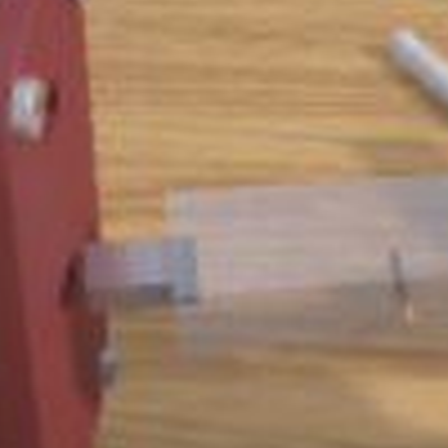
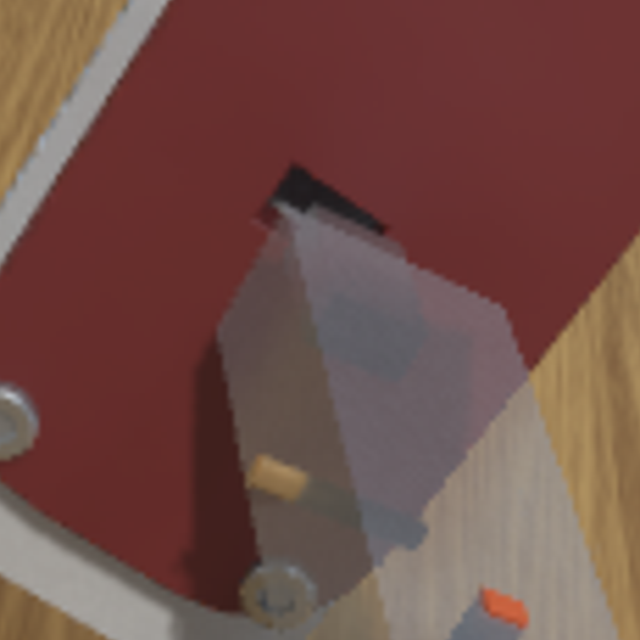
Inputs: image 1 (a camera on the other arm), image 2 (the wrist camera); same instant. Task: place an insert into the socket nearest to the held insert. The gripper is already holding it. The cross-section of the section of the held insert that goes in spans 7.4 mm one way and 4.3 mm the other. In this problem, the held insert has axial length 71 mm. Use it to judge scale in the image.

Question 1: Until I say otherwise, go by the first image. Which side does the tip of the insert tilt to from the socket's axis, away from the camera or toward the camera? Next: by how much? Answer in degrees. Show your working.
If it were straight, the insert would be seen about 79° from end-on
It's seen about 88° from end-on
Its tail end leans 88 - 79 = 9° away from the camera, so its tip points toward the camera
Answer: toward, 9 degrees

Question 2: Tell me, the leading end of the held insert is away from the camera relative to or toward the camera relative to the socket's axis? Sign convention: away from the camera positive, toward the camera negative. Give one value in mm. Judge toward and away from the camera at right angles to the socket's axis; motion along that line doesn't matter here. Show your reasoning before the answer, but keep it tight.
The first image: tip at [86, 278], socket at [68, 287]
The second image: tip at [342, 246], socket at [322, 225]
Let g be the gap along the axis, d the offset away from the first image's camera, and s the offset downward in the first image
s ≈ -1.3 mm
In the first image it looks 1.9 mm out along the axis: 0.98 g + 0.19 d = 1.9
In the second image it looks 1.3 mm out along the axis: 0.38 g + 0.87 d + 0.33 s = 1.3
Solving: g = 1.7 mm, d = 1.2 mm
Answer: 1.2

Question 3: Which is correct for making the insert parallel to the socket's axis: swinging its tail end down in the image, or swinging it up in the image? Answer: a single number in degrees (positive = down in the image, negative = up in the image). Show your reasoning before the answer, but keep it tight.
Tip at [86, 278]
30 mm back along its center line: [339, 260]
If it were straight, that would be at [341, 296]
The difference has a component of 35.9 px up in the image
At about 8.33 px/mm, that's 35.9 / 8.33 = 4.3 mm
Its tail end leans asin(4.3 / 30) = 8° that way, so its tip points down in the image
Answer: 8
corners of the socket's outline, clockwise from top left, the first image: [74, 249], [77, 281], [63, 327], [59, 295]
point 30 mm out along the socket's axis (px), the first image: [325, 306]
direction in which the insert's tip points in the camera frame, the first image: [-0.99, 0.07, -0.15]
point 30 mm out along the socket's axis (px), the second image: [299, 409]
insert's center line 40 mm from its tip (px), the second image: [428, 569]
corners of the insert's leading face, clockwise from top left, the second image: [311, 201], [401, 242], [372, 291], [283, 251]
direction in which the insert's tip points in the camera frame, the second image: [-0.18, -0.67, 0.72]
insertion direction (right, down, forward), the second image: [-0.01, -0.59, 0.81]
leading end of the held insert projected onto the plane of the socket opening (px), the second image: [343, 237]
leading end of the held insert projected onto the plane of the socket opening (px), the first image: [71, 277]

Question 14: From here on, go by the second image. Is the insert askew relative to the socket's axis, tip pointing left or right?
left
